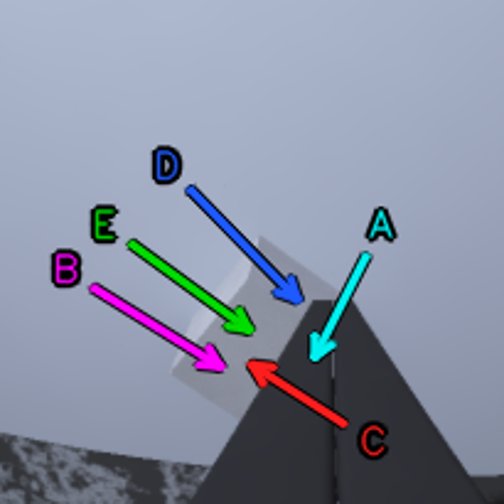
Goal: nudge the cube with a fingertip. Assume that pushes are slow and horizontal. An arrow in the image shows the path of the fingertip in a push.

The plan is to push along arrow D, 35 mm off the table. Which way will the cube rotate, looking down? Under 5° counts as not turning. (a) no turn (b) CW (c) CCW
b
